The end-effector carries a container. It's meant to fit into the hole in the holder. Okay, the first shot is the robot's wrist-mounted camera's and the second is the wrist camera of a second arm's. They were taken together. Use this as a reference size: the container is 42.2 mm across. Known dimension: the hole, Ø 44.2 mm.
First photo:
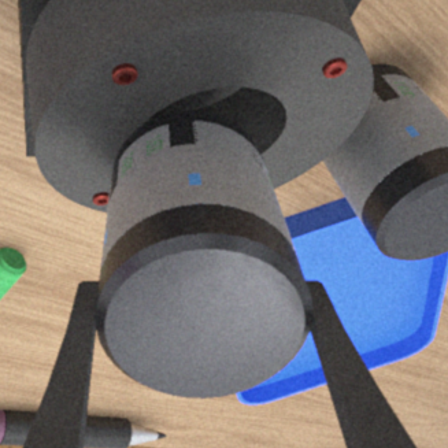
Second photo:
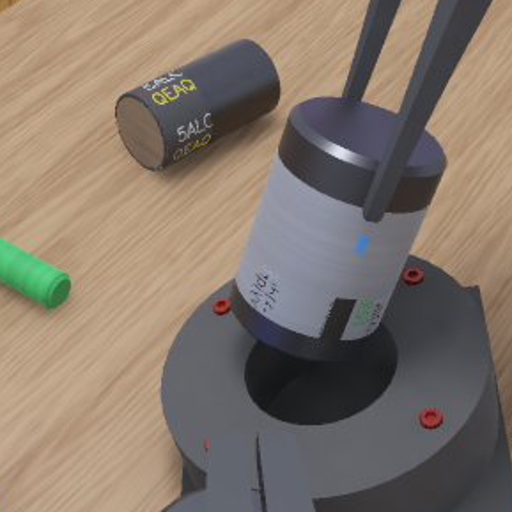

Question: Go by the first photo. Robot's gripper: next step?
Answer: Tilt the container's back end 3° right and 33° away from the camera, pivoting on its leading end. Move the container 8.7 mm right and 0.9 mm toward the camera. Then guide it straight in.
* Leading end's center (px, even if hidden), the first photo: (187, 178)
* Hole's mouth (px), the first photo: (209, 137)
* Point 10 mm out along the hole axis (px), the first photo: (217, 167)
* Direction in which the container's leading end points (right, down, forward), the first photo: [0.01, -0.53, 0.85]
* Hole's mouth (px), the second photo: (319, 363)
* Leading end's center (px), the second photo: (298, 321)
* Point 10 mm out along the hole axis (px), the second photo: (312, 340)
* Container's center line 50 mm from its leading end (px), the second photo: (356, 166)
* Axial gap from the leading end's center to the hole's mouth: 10.5 mm
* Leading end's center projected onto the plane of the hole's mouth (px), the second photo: (305, 345)
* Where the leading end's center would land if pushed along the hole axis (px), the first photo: (180, 147)
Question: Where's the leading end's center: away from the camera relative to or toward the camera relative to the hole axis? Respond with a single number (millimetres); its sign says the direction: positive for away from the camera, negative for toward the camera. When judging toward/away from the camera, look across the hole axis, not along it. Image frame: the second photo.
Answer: 8.4
